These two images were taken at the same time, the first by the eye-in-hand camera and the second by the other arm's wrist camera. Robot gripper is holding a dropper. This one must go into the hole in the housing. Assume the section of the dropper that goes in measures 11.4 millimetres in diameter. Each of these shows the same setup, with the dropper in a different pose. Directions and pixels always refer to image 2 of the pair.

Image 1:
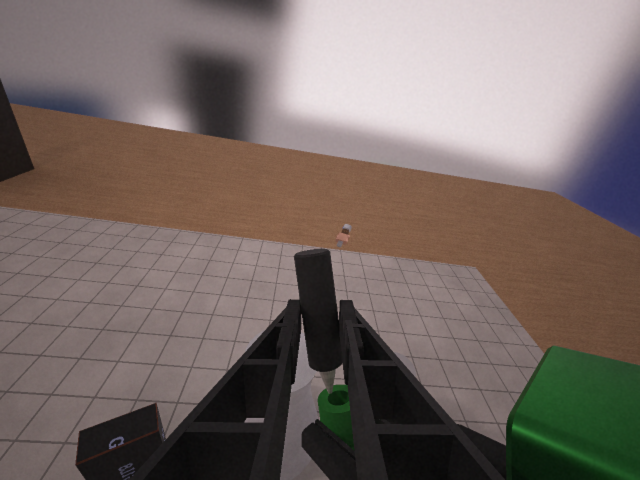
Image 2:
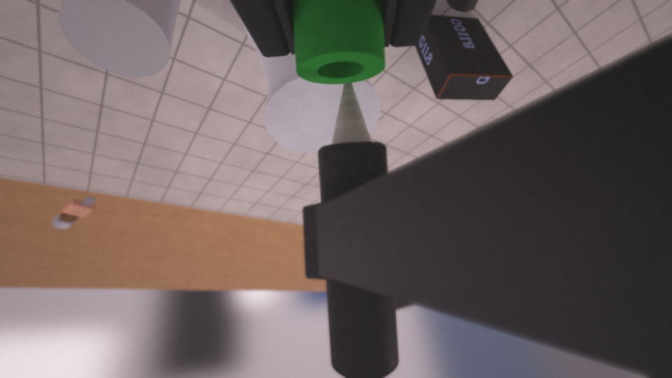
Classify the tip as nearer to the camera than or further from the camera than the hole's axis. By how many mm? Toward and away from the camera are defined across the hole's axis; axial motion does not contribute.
4 mm further
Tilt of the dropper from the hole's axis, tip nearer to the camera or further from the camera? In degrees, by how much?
0°
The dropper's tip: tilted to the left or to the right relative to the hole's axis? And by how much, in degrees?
0°

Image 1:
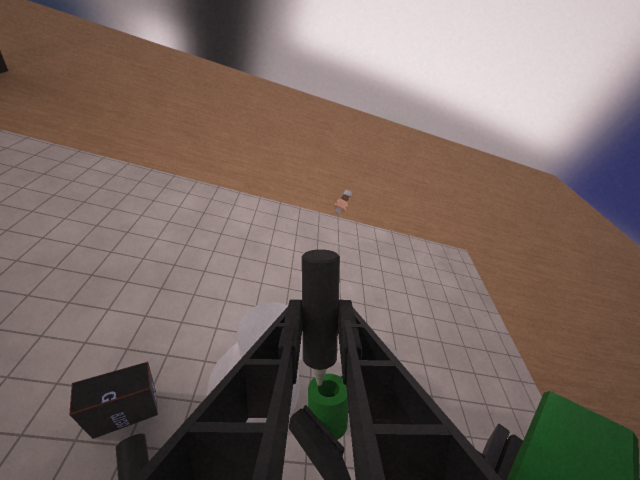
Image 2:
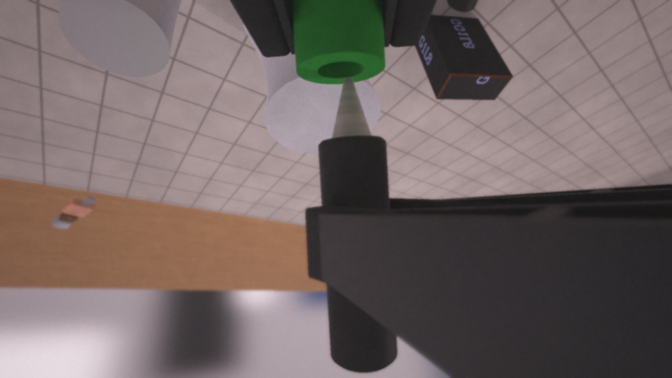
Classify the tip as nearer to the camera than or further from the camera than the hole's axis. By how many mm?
5 mm further
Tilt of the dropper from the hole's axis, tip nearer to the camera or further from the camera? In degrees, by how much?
0°
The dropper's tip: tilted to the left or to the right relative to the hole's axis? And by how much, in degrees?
0°

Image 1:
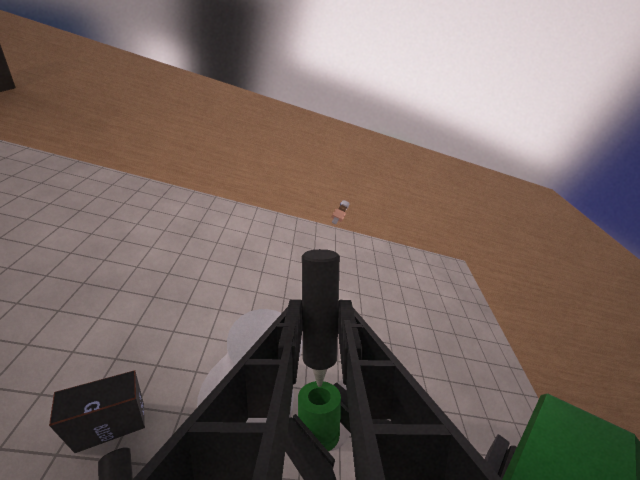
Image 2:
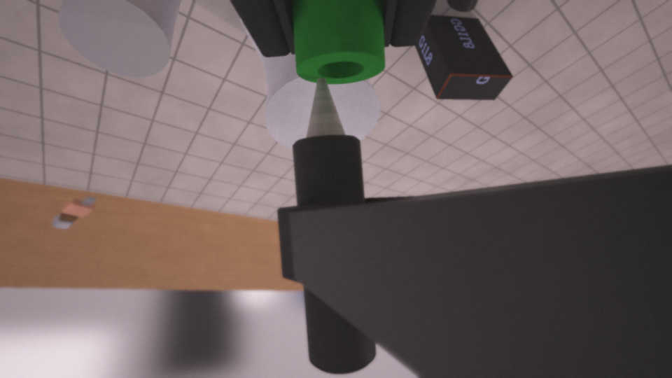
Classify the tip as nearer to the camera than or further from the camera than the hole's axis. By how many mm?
5 mm further
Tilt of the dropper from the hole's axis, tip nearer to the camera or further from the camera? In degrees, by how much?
1° further
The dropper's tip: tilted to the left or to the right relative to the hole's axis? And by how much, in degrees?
1° left

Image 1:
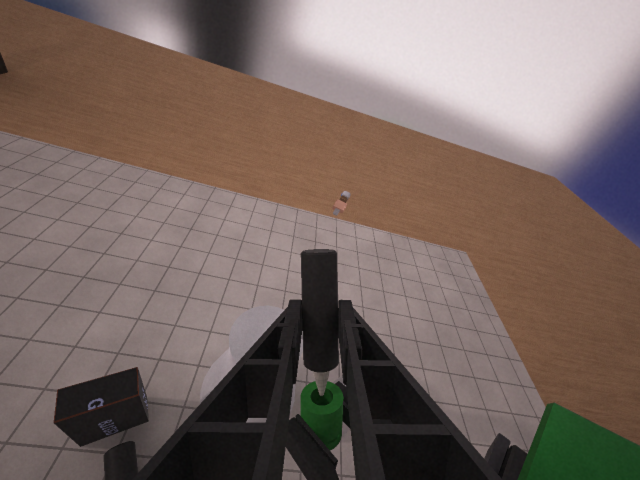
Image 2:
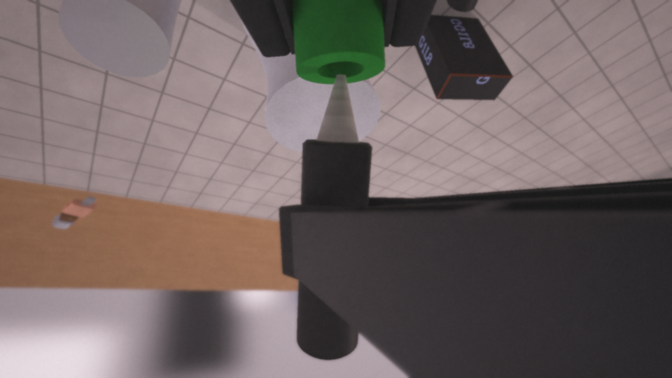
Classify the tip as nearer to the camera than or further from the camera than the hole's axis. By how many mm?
0 mm
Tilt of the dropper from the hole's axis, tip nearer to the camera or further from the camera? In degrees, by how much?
9° nearer
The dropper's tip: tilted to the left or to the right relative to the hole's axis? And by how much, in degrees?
7° right

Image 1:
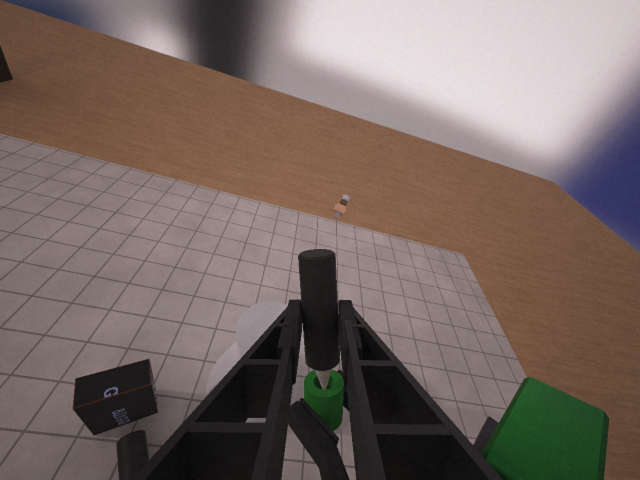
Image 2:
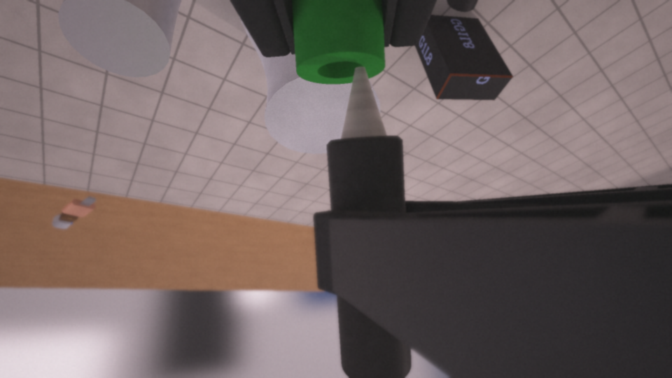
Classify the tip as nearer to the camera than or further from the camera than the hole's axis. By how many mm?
5 mm nearer
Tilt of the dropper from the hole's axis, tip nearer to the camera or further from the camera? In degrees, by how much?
5° nearer
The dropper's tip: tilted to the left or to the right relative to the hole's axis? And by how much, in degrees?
0°

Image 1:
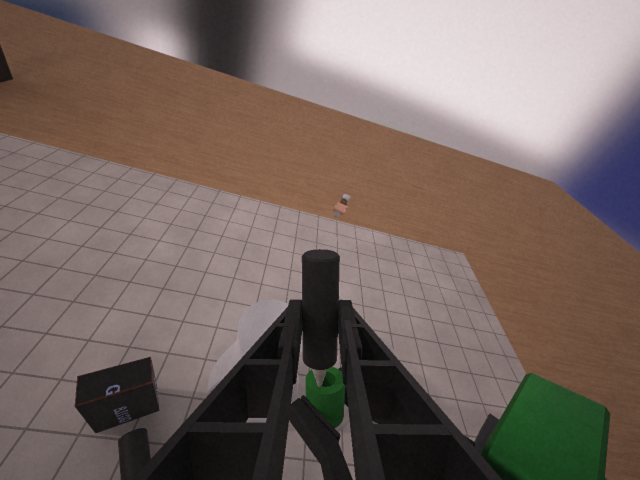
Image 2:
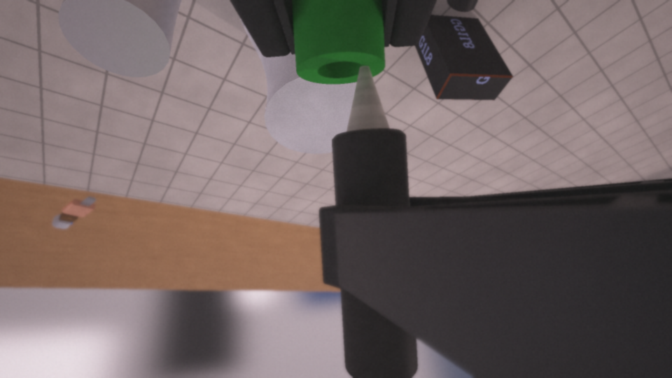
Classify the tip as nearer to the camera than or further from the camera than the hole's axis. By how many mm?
1 mm nearer
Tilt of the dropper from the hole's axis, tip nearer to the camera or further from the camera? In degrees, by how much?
0°
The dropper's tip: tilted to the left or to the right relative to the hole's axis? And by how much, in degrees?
0°
